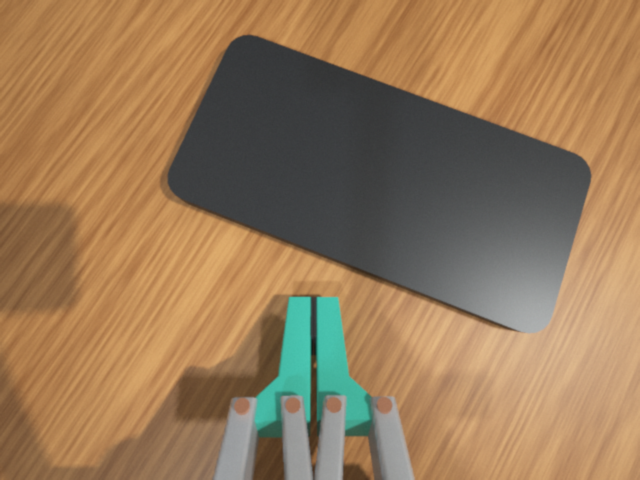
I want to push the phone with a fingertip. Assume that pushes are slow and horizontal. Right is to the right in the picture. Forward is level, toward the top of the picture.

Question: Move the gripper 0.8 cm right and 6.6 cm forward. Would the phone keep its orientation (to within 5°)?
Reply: No
